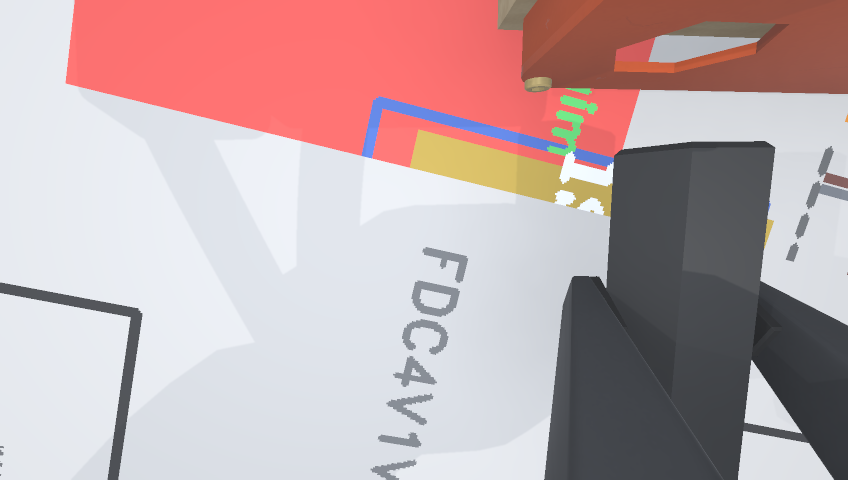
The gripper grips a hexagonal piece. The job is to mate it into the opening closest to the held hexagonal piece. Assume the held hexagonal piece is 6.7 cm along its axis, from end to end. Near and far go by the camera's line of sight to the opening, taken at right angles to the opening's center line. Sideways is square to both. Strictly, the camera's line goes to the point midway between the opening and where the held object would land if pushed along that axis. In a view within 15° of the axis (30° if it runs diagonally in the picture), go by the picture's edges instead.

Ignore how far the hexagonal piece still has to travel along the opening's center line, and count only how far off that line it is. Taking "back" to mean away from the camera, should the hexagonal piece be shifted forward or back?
forward

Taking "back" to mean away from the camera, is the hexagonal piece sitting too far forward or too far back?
too far back

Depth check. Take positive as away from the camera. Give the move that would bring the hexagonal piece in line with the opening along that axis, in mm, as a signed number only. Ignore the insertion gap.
-2.2

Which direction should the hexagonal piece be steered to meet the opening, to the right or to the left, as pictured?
It should be steered to the left.

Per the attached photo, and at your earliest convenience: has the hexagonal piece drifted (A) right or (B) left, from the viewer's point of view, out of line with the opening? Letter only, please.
A
